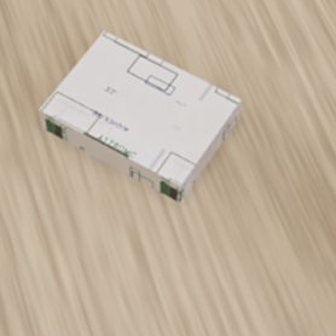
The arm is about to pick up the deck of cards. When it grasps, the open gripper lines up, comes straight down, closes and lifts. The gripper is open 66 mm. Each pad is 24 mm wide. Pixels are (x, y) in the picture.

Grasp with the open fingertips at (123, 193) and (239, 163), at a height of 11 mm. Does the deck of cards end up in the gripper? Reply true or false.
false
